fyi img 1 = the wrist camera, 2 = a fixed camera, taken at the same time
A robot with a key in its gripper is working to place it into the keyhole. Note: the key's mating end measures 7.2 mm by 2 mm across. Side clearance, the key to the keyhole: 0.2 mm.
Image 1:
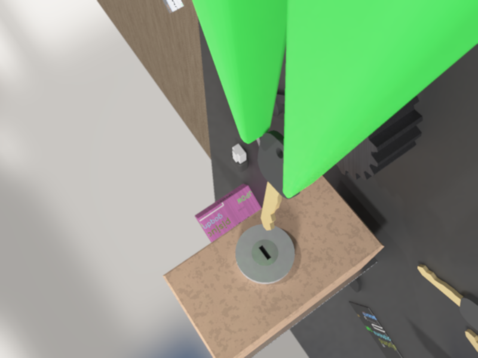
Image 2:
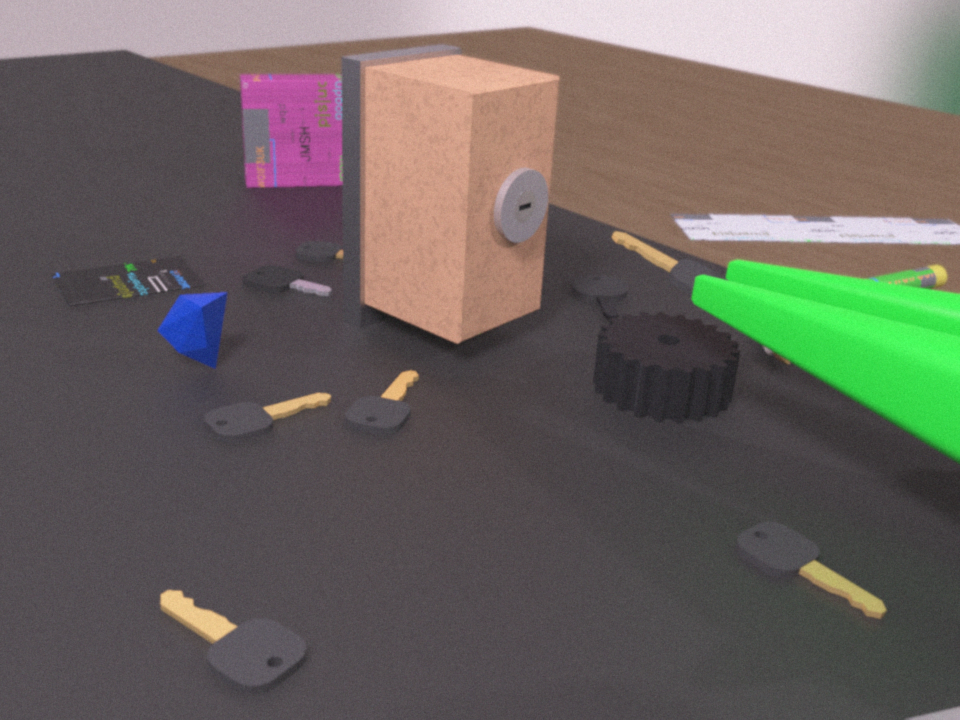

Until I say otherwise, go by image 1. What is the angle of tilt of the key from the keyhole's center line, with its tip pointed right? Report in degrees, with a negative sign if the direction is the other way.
-7
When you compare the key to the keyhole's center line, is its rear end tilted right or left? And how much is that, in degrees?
7° right
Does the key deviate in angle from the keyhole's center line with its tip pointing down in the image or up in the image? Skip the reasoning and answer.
Down
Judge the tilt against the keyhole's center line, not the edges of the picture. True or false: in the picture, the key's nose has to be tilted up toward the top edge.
True
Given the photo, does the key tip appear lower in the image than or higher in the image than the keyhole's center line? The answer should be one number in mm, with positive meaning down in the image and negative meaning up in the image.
0.1
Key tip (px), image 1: (267, 227)
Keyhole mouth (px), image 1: (264, 252)
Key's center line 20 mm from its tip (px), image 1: (273, 195)
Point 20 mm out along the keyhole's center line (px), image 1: (265, 241)
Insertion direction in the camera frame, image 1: [0.03, 0.41, 0.91]
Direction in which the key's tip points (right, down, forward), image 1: [-0.09, 0.69, 0.72]
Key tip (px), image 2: (613, 234)
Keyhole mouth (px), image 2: (525, 206)
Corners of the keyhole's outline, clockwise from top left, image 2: (519, 205), (531, 201), (530, 207), (518, 211)
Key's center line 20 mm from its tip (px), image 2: (660, 260)
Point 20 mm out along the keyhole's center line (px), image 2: (565, 219)
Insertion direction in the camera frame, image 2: [-0.75, -0.33, 0.58]
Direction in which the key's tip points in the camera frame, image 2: [-0.82, -0.50, 0.27]
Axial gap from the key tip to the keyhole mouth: 42.8 mm
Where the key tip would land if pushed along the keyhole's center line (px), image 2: (524, 206)
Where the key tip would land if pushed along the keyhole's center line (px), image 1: (265, 252)
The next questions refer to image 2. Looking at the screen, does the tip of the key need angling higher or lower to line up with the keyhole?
Lower
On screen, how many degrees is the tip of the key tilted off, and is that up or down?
11°, up
